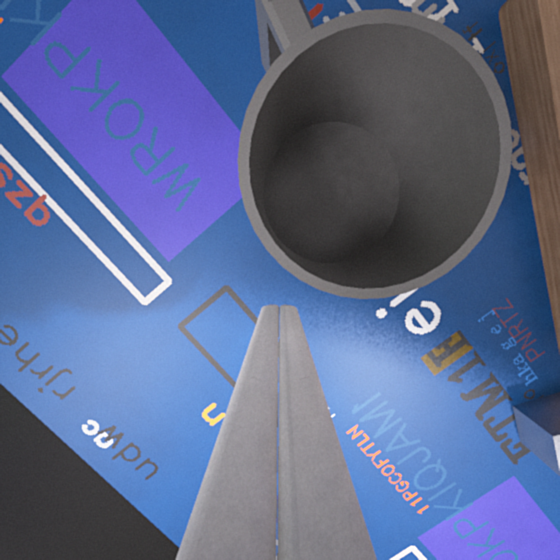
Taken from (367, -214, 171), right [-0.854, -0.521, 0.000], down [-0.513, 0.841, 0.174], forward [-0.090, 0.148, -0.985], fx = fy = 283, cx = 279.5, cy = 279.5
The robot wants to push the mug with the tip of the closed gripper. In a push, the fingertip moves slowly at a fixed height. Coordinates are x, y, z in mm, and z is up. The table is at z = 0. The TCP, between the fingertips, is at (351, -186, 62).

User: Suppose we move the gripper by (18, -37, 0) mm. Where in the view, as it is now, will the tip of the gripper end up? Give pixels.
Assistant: (289, 208)

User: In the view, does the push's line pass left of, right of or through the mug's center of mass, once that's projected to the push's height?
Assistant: Left of it

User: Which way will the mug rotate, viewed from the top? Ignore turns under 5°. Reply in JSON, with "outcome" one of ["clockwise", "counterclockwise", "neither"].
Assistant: {"outcome": "clockwise"}

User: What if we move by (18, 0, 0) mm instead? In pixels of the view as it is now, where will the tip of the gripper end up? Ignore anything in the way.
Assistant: (241, 291)

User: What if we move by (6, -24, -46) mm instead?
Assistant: (293, 247)

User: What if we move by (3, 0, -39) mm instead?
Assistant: (274, 289)

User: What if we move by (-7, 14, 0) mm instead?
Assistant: (276, 351)
